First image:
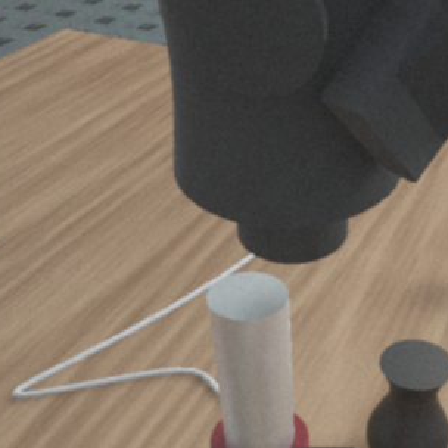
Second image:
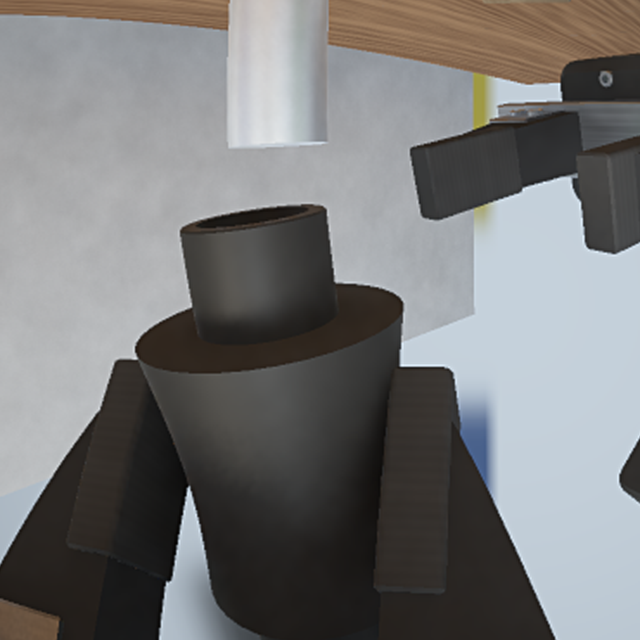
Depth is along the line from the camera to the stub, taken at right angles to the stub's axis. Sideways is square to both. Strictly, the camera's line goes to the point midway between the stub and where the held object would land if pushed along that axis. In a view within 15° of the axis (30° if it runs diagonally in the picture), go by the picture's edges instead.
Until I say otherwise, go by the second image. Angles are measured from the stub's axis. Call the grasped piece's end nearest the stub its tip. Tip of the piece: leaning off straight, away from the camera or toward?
Toward
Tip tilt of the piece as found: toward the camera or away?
As found, the tip is tilted 2° toward the camera.
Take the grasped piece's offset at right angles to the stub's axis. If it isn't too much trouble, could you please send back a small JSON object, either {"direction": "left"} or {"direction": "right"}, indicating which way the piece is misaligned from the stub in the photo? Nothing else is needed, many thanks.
{"direction": "left"}
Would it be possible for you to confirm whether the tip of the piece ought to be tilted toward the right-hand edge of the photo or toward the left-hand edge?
It ought to be tilted toward the right-hand edge.
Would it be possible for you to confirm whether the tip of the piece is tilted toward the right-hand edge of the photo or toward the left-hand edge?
It is tilted toward the left-hand edge.
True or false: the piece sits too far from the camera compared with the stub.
False
